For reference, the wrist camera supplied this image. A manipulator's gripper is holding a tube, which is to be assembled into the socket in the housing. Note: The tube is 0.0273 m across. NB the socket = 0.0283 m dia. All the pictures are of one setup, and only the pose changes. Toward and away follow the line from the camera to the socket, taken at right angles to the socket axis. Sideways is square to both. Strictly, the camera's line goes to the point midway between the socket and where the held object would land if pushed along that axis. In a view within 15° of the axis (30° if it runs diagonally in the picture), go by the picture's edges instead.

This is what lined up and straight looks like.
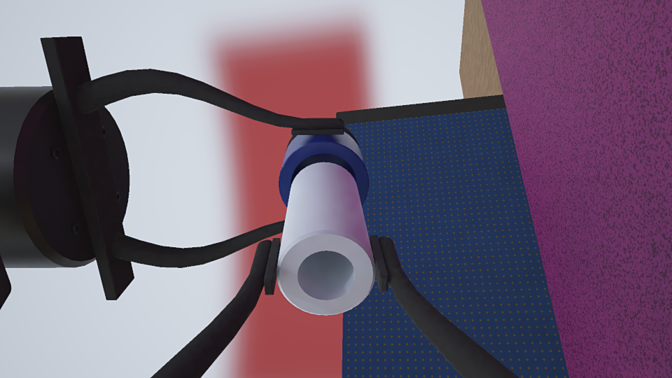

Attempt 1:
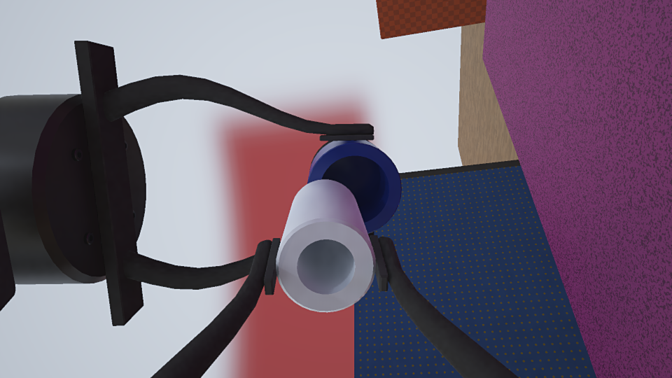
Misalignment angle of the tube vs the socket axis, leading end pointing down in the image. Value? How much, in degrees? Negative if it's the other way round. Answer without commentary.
0

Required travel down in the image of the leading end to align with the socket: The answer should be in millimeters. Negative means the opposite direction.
-9.0

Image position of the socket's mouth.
[354, 190]

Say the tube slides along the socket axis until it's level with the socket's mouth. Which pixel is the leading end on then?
[324, 212]

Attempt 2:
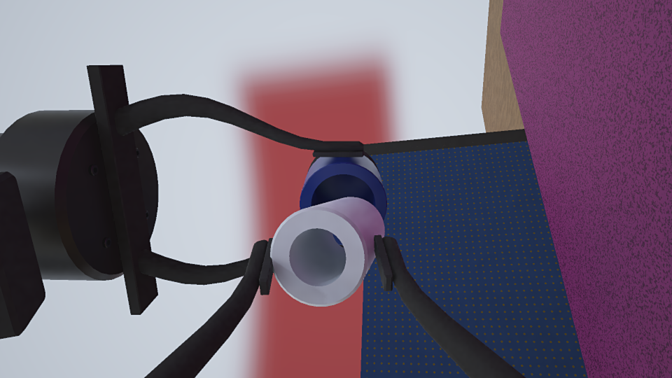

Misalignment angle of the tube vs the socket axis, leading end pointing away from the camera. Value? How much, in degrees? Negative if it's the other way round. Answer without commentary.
16

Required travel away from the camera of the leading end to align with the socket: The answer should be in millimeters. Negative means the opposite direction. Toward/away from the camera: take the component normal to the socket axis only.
-5.4

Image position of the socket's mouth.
[343, 205]

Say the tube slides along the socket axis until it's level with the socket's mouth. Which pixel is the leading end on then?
[350, 216]

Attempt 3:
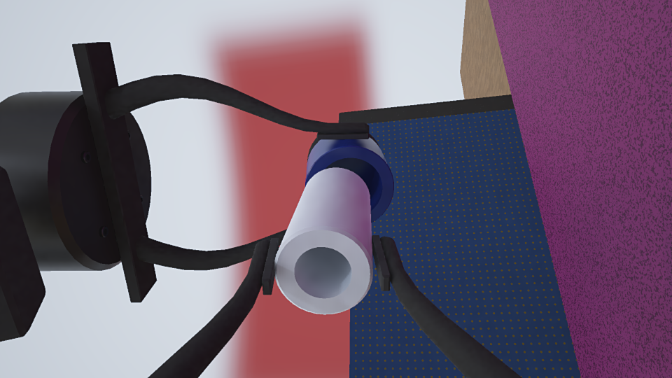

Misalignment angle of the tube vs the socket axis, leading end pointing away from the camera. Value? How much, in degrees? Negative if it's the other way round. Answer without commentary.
4

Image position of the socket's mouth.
[349, 189]

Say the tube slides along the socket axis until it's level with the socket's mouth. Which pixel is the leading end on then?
[335, 189]

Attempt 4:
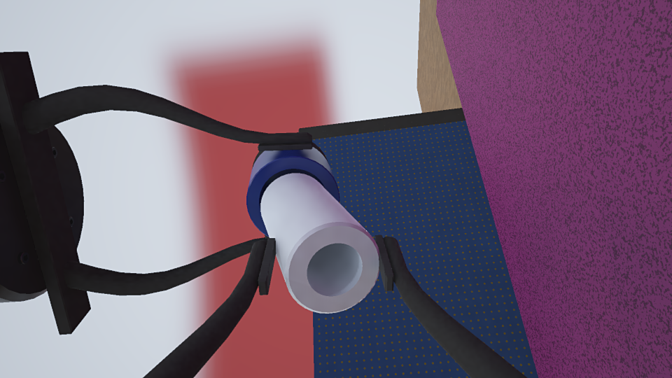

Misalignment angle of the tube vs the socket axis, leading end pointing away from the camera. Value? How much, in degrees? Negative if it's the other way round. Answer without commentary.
3

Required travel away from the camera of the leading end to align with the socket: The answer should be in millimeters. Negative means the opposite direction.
0.0

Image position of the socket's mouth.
[293, 201]

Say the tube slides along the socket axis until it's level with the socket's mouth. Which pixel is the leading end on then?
[294, 201]

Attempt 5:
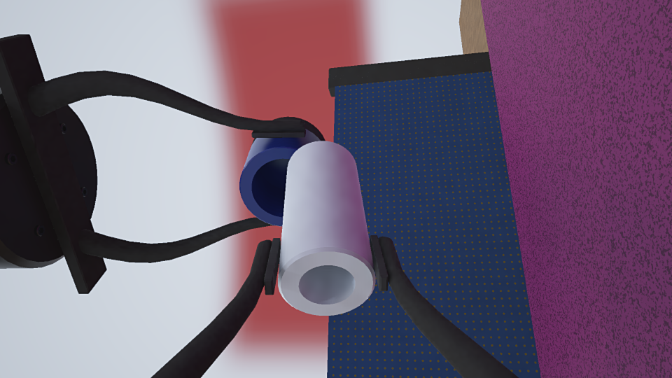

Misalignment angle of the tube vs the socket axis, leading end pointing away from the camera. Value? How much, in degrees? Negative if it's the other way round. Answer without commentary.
-7

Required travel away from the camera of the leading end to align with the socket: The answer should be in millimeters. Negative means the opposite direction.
14.1

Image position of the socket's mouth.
[284, 189]

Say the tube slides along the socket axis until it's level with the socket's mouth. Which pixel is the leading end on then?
[321, 161]

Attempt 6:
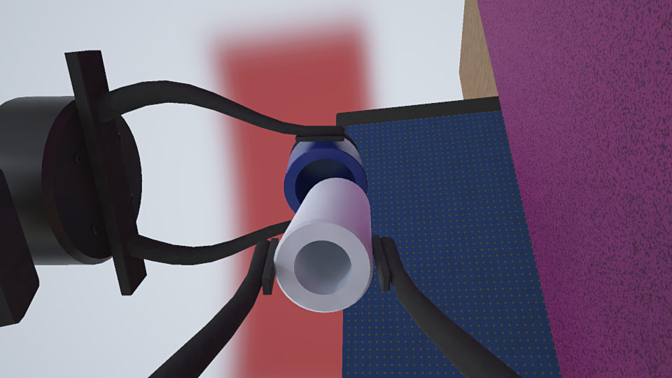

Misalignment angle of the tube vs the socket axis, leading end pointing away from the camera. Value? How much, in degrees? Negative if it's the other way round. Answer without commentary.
9

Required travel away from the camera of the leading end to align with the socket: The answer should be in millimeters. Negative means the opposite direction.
-0.8

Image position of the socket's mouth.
[325, 188]

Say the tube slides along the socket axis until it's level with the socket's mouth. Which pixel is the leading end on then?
[334, 189]

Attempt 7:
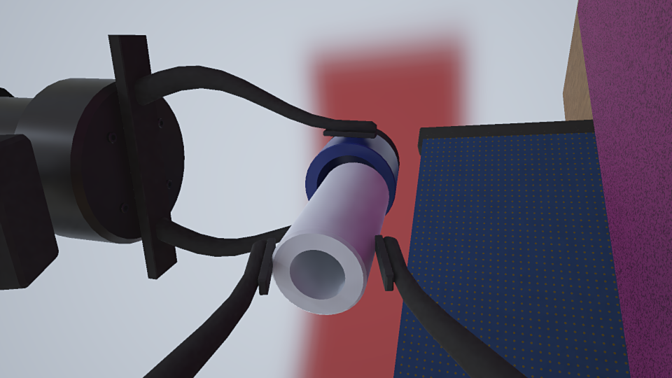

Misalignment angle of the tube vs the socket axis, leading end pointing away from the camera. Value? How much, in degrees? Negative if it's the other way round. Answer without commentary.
-3

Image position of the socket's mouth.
[349, 188]

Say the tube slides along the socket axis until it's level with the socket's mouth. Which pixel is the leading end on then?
[357, 188]
